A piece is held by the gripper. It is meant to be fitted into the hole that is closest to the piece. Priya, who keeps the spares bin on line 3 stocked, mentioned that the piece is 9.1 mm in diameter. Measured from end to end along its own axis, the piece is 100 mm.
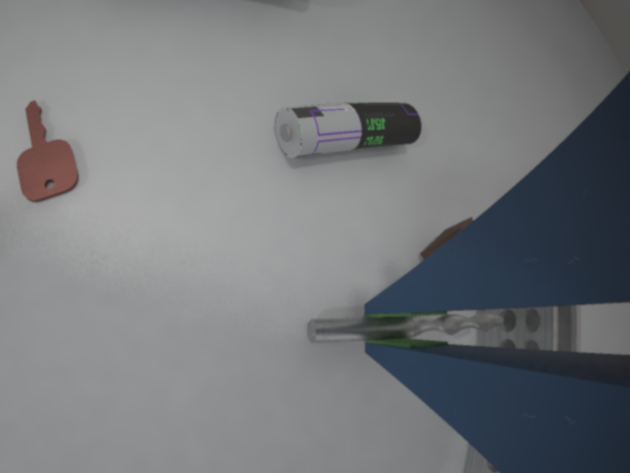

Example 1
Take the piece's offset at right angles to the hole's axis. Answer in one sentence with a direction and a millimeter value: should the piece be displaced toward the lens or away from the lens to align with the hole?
It should be displaced 1.4 mm away from the lens.
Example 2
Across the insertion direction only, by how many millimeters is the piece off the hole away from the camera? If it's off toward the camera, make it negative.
-1.4 mm
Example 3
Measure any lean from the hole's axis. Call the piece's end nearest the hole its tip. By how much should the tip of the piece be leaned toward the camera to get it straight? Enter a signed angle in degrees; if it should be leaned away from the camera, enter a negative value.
-8.8°
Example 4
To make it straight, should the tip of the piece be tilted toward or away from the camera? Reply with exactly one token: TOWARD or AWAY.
AWAY
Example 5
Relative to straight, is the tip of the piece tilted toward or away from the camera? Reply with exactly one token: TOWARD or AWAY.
TOWARD
